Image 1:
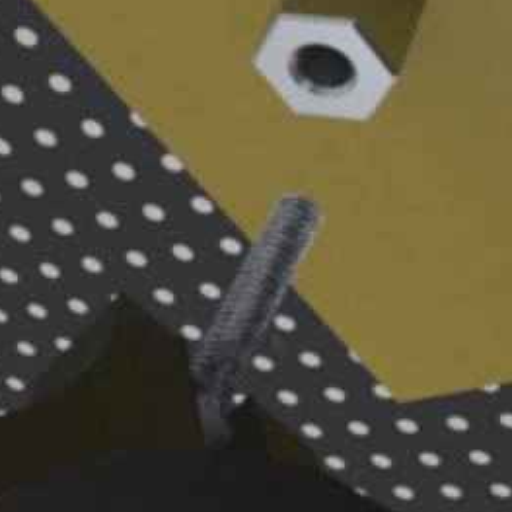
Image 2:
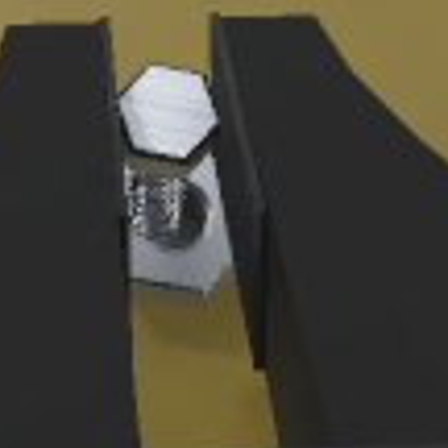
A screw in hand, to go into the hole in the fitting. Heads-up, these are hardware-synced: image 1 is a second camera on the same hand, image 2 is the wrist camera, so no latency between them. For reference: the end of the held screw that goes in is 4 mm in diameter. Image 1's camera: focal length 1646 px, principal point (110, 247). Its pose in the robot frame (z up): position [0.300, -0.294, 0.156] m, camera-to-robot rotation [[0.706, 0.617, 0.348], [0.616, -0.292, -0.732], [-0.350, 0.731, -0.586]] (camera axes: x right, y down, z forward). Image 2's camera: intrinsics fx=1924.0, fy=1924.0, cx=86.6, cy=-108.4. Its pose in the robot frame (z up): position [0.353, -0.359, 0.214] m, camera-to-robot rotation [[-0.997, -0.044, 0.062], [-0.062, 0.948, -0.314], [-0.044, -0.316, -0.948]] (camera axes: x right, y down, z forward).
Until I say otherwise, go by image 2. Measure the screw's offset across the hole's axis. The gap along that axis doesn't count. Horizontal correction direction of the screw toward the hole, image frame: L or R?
R
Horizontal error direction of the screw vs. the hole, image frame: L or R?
L
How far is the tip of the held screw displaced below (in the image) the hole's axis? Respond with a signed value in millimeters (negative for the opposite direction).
2.6
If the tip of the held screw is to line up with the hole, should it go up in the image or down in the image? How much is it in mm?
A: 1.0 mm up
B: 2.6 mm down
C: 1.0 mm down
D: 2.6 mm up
D
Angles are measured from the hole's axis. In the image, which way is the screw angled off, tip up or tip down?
Tip down
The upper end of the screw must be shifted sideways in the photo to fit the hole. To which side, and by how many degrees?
Left, 3°
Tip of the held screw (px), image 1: (300, 208)
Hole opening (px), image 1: (322, 70)
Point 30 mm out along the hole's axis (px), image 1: (215, 330)
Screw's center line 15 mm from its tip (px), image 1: (226, 350)
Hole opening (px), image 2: (175, 216)
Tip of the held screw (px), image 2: (153, 215)
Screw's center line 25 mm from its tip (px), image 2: (167, 112)
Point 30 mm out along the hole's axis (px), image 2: (174, 146)
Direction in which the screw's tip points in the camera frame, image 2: [0.00, 0.41, 0.91]
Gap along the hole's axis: 16.7 mm
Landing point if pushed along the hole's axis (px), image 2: (155, 247)
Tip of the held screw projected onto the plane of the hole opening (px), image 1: (355, 70)
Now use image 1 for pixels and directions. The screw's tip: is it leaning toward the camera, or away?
toward
